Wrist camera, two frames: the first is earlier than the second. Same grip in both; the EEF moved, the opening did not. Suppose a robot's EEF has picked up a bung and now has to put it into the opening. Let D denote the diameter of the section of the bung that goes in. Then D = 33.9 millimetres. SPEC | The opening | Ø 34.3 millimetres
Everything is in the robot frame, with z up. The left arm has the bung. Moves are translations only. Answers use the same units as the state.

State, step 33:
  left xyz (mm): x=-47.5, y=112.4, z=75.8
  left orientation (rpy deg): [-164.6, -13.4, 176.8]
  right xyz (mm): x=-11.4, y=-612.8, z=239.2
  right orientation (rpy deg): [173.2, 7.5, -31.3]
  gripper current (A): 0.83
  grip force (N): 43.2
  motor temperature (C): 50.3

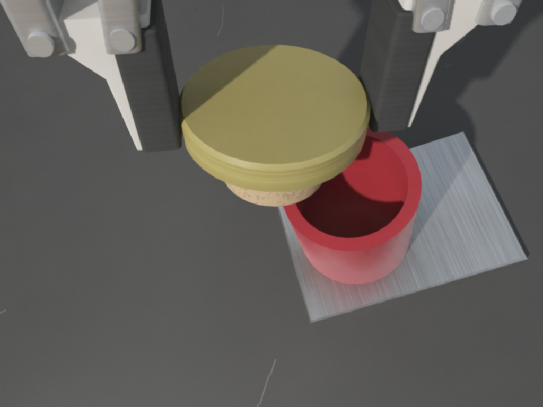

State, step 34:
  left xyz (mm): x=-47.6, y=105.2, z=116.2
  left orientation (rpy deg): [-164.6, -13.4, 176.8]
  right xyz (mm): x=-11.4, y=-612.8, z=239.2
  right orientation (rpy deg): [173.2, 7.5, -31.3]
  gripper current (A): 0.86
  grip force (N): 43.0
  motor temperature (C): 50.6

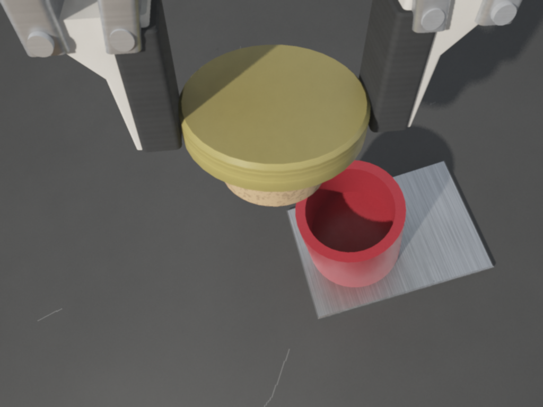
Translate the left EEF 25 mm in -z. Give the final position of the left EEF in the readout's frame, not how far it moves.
x=-47.6, y=105.2, z=91.2
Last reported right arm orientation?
[173.2, 7.5, -31.3]
